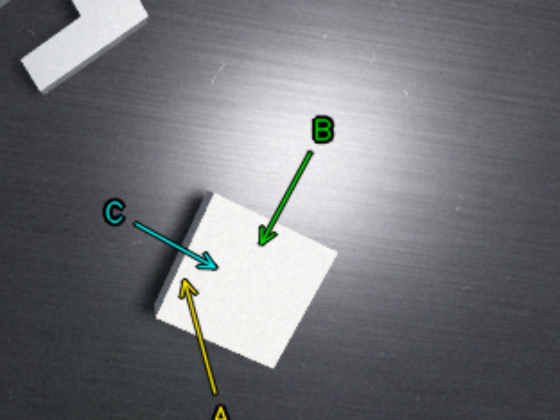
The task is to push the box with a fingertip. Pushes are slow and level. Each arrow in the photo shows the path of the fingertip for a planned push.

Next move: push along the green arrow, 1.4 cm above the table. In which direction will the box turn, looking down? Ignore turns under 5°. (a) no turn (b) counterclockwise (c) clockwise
a
